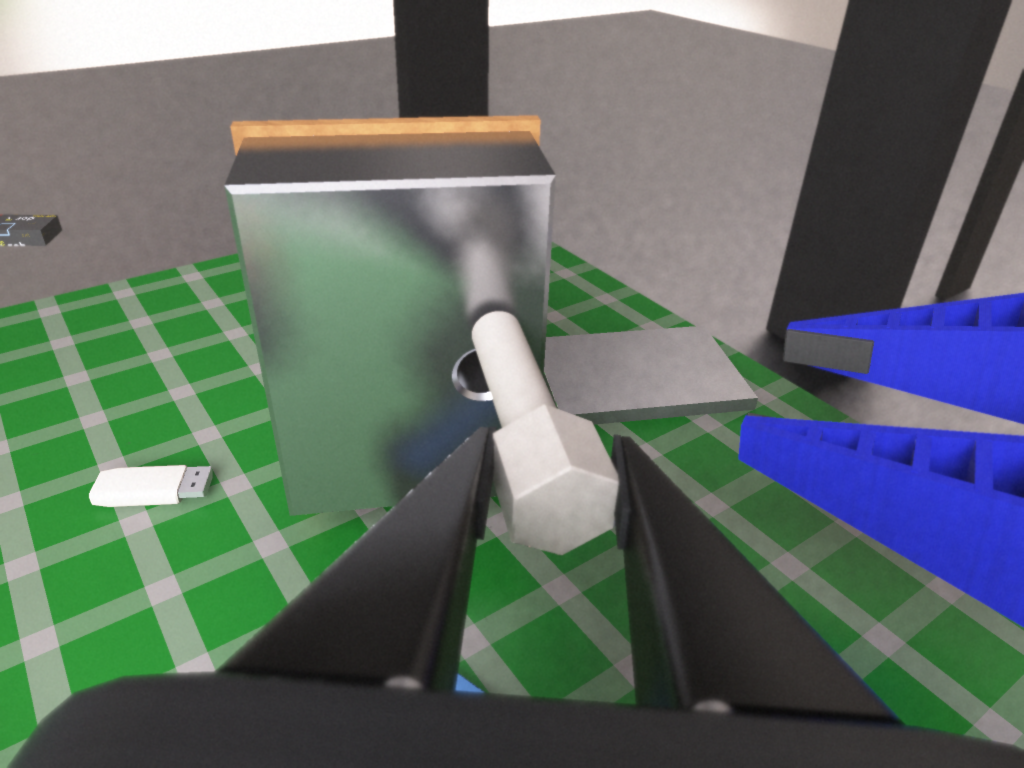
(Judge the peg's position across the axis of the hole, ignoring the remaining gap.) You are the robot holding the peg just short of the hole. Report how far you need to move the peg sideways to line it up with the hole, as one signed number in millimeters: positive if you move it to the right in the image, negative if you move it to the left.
-6.0 mm
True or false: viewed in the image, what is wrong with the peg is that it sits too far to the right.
True
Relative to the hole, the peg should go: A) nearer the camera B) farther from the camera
B
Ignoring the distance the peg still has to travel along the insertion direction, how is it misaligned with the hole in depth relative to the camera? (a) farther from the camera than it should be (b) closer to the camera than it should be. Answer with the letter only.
b
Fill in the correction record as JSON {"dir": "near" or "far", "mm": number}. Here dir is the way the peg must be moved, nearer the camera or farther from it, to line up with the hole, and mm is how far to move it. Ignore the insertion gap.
{"dir": "far", "mm": 14.8}
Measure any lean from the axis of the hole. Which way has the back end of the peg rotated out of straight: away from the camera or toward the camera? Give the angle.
Away from the camera, 2°
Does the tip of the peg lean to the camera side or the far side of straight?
It leans to the camera side, by 2°.
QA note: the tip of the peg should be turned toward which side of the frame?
Right
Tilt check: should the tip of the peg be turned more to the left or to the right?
right
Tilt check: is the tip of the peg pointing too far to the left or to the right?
left
